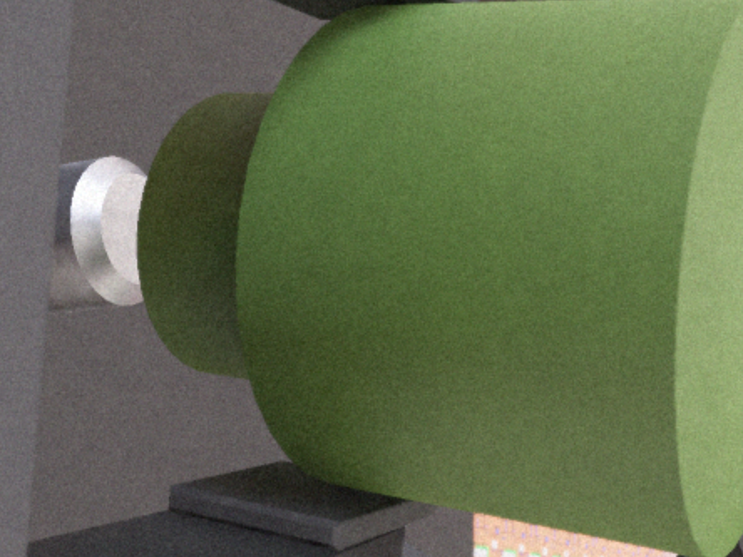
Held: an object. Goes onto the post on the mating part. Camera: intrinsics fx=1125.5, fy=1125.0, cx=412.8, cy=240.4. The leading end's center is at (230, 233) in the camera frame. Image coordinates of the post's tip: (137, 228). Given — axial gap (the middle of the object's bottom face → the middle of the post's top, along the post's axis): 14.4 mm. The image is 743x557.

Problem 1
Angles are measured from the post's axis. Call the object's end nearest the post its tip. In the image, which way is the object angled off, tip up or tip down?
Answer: Tip up
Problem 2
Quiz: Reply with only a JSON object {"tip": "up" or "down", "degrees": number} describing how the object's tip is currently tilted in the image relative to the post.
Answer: {"tip": "up", "degrees": 10}
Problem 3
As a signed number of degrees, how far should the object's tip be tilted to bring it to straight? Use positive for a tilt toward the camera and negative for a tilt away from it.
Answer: +5°
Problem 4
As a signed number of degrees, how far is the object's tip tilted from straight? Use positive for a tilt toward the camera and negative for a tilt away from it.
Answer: -5°
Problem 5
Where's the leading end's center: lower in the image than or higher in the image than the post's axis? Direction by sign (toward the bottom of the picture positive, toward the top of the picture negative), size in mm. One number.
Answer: 1.7
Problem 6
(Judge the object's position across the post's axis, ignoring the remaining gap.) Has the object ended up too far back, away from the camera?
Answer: No
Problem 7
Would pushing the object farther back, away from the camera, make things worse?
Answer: No
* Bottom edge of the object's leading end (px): (230, 370)
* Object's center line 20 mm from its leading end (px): (419, 249)
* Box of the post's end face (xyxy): [100, 173, 171, 284]
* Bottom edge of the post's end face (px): (145, 284)
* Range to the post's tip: 11.9 cm
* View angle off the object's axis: 53°
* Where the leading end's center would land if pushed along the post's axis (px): (107, 249)
